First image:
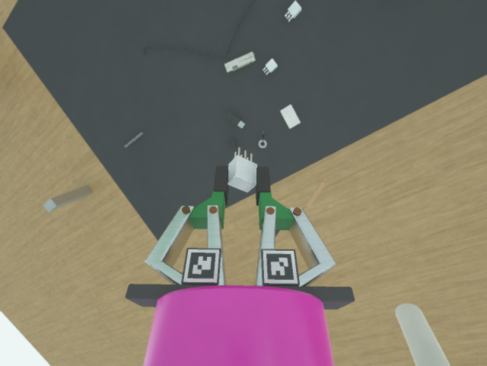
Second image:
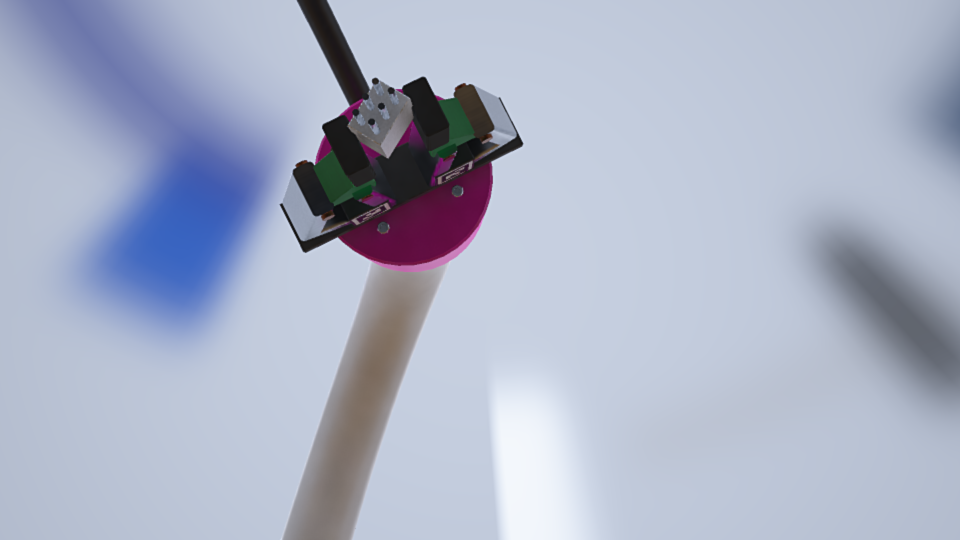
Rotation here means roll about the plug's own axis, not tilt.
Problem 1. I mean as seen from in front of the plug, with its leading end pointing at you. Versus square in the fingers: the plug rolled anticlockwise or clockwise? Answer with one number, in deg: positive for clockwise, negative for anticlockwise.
-31.9
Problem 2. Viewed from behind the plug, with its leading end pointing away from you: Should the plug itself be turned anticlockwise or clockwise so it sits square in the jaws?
Anticlockwise
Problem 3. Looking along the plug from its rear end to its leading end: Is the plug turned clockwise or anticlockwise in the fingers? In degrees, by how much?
Clockwise, 31.9°
